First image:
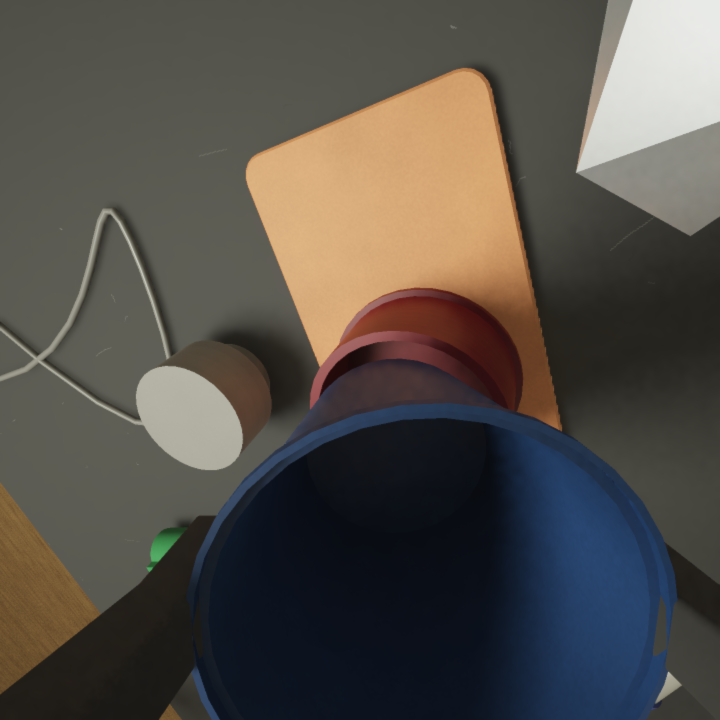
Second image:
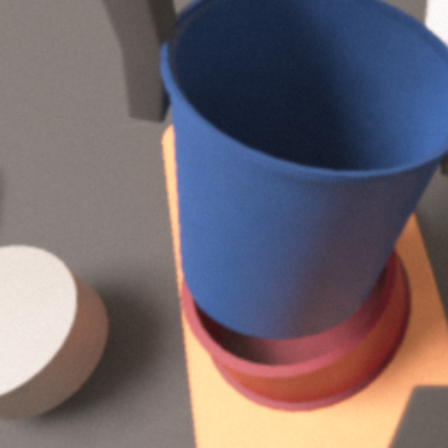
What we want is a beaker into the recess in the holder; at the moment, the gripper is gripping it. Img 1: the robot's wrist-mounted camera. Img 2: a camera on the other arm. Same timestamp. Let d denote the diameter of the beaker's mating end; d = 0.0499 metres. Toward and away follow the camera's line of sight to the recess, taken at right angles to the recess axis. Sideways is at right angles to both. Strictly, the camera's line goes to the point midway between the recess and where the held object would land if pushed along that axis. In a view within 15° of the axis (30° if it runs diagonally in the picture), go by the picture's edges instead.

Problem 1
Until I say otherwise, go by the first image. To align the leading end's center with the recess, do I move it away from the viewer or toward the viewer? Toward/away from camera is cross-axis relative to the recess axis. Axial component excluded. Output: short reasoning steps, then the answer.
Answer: The first image: leading end at [395, 449], recess at [404, 425]
The second image: leading end at [281, 257], recess at [290, 269]
Let g be the gap along the axis, d the offset away from the first image's camera, and s the offset to the right in the first image
s ≈ 0.2 mm
In the first image it looks 6.9 mm out along the axis: 0.6 g + 0.8 d = 6.9
In the second image it looks 3.9 mm out along the axis: 0.44 g - 0.58 d - 0.69 s = 3.9
Solving: g = 10.3 mm, d = 0.9 mm
Answer: toward
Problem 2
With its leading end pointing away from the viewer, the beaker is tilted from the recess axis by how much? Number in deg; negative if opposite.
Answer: +21
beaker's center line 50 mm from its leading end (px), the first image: [416, 565]
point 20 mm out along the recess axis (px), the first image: [386, 470]
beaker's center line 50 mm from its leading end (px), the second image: [314, 119]
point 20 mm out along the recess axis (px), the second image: [273, 239]
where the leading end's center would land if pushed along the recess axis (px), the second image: [289, 272]
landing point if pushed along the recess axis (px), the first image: [404, 428]
